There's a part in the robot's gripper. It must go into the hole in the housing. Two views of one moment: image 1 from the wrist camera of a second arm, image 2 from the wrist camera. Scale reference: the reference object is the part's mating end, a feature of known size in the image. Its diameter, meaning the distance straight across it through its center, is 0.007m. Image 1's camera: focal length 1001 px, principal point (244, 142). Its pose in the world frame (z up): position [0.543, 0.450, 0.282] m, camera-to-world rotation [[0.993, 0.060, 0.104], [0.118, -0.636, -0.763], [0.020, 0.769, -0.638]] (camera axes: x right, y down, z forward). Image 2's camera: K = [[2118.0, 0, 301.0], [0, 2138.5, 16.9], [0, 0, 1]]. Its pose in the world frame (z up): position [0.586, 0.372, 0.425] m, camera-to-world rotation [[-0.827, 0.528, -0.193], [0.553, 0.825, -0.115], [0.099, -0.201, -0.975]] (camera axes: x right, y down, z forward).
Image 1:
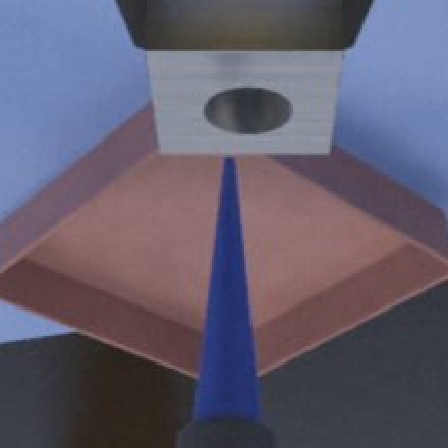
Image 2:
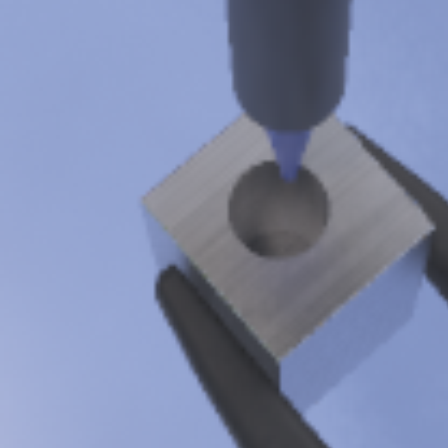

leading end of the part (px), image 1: (229, 159)
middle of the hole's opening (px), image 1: (248, 111)
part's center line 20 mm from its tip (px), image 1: (228, 323)
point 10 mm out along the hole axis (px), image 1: (248, 185)
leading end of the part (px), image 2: (289, 174)
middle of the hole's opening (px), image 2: (278, 209)
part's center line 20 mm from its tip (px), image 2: (289, 117)
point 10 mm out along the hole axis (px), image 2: (278, 183)
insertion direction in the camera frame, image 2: [0.00, 0.34, 0.94]
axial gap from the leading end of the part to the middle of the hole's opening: 6.1 mm
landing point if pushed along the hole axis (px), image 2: (289, 190)
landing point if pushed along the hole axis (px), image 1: (229, 115)

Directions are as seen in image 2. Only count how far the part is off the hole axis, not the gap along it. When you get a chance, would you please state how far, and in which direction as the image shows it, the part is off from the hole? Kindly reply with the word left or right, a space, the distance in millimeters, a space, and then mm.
right 1.1 mm

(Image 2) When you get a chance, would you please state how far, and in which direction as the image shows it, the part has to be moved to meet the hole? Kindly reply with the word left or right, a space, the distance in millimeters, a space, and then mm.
left 1.1 mm

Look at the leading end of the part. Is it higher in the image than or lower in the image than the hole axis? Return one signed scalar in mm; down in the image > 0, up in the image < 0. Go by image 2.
-2.0

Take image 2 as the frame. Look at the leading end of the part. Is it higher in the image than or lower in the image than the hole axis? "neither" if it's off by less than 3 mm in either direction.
neither

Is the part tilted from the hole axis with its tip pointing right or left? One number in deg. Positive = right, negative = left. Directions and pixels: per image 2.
0

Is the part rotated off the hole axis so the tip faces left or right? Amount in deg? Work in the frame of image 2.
0°

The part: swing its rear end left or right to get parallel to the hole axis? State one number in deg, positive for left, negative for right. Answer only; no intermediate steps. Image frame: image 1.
0

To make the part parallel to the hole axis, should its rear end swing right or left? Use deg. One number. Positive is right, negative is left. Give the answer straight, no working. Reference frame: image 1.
0
